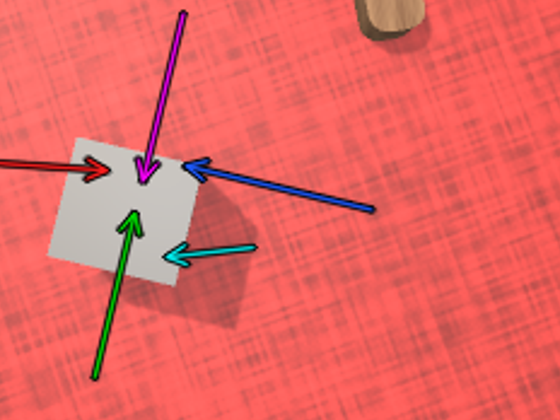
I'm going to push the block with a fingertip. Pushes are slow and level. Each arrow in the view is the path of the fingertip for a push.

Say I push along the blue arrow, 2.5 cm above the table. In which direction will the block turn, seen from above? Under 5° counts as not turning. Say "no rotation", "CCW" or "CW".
CCW
